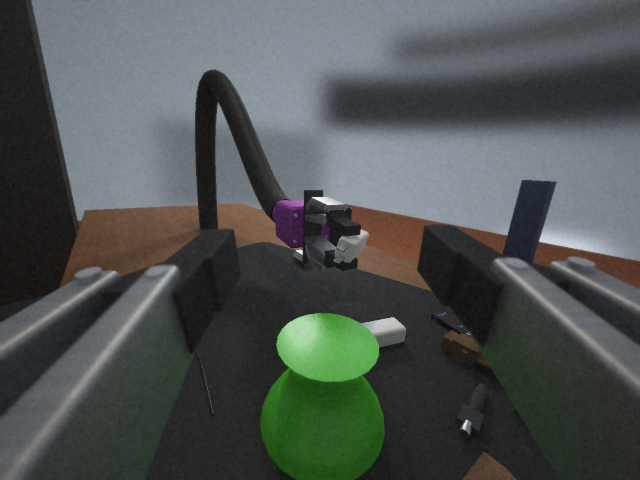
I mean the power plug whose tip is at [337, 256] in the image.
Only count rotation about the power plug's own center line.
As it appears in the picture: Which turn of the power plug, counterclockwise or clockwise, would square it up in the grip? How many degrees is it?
Counterclockwise, 15 degrees
